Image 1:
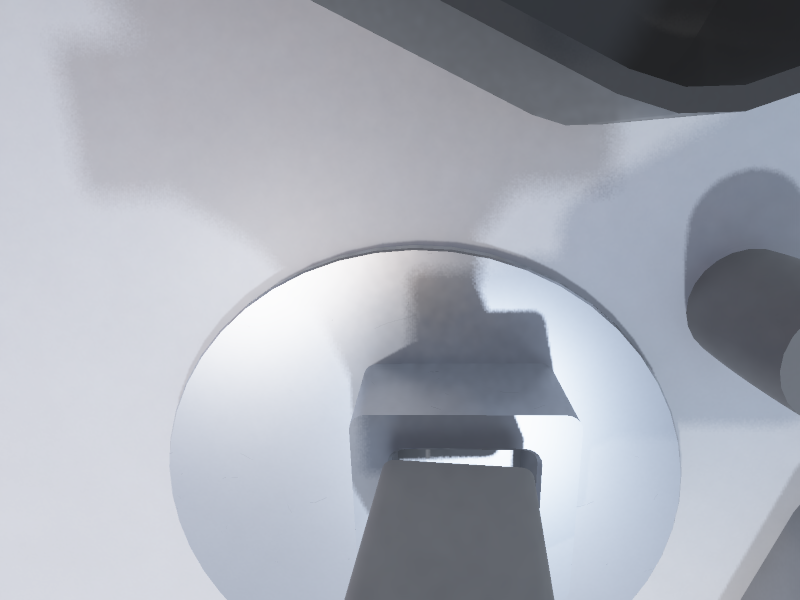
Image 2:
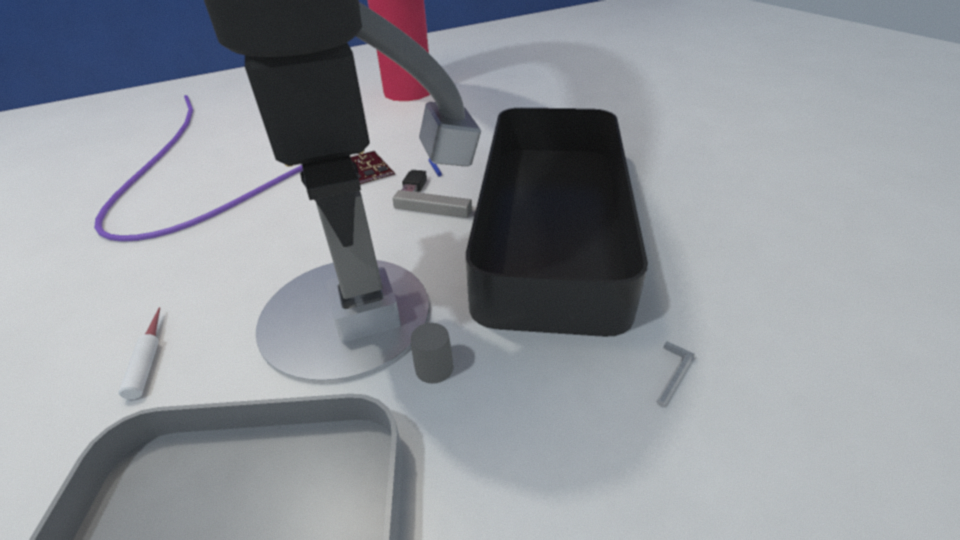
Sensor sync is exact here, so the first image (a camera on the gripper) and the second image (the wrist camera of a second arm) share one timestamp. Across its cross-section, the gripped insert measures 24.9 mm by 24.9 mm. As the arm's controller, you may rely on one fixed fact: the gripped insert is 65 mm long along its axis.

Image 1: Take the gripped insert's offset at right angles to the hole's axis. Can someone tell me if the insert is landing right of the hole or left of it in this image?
It's landing left of it.
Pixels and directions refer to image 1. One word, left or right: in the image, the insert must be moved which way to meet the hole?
right
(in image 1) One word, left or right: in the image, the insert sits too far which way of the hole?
left
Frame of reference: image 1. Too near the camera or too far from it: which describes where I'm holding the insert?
Too near the camera.
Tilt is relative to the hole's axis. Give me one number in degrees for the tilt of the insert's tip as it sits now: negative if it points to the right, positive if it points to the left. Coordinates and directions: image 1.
-5°
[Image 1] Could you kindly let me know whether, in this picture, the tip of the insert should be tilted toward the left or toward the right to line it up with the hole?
The tip should be tilted toward the left.
